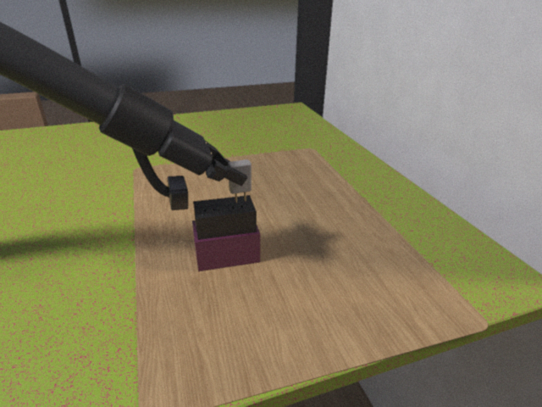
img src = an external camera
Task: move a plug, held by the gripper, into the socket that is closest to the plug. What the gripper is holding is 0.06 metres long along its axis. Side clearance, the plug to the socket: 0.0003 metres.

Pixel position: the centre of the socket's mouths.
(237, 206)
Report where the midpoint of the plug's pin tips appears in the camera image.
(240, 200)
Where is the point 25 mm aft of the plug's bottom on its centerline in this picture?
(240, 185)
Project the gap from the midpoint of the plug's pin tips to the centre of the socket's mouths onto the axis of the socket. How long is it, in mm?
9 mm
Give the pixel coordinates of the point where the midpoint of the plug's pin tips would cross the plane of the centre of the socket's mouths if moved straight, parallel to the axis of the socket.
(240, 206)
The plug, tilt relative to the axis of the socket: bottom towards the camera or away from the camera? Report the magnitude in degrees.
1.4° away
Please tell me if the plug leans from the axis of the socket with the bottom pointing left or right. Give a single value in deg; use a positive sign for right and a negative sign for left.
-0.1
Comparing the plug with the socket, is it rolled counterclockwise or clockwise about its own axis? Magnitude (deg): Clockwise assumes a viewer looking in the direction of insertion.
Hard to tell from this view: somewhere between 2.0° clockwise and 43.0° counterclockwise. I'd look again from closer, or from another side.
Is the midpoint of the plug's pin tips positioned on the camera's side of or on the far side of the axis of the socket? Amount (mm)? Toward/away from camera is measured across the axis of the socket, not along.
Can't tell exactly from this view: probably between 3 mm to the camera's side and 9 mm to the far side. I'd look again from closer, or from another side.
